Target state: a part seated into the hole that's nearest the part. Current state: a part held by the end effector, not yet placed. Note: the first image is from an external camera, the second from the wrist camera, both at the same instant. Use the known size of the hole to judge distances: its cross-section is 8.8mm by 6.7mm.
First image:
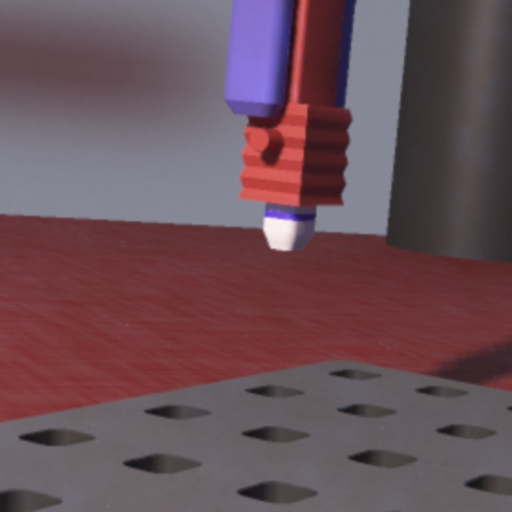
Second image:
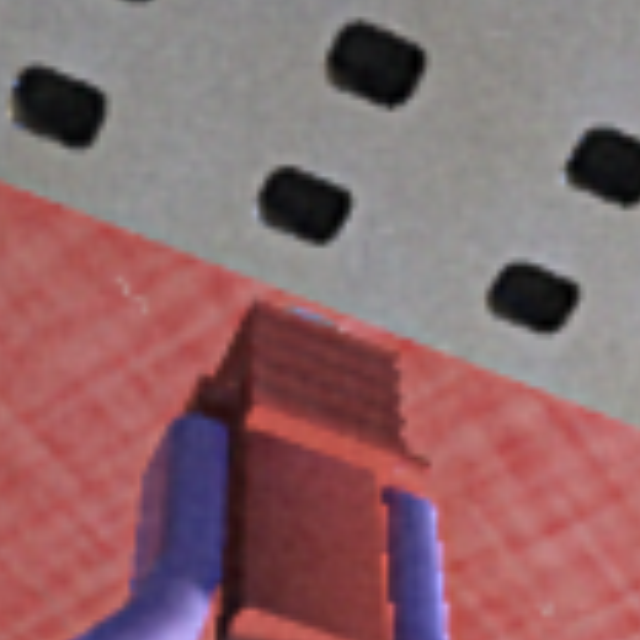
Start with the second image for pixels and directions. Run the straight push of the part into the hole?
Yes. It's lined up and straight, so guide it straight in.
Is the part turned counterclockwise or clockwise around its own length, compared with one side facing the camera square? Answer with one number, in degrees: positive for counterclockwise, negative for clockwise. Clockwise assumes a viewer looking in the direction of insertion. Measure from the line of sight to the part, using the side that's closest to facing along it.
-25
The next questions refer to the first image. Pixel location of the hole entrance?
(275, 391)
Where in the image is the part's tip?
(287, 249)
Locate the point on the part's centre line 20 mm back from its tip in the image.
(299, 115)
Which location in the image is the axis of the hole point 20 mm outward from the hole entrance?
(287, 260)
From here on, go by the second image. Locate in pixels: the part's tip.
(302, 328)
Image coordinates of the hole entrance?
(302, 206)
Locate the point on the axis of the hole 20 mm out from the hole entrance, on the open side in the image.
(303, 315)
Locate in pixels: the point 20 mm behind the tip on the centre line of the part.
(302, 464)
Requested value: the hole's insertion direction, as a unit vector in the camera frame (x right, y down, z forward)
[0.02, -0.63, 0.78]
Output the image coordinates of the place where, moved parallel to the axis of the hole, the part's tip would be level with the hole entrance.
(301, 208)
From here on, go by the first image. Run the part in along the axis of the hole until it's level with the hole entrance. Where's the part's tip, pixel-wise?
(273, 391)
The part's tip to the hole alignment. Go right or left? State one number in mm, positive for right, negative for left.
0
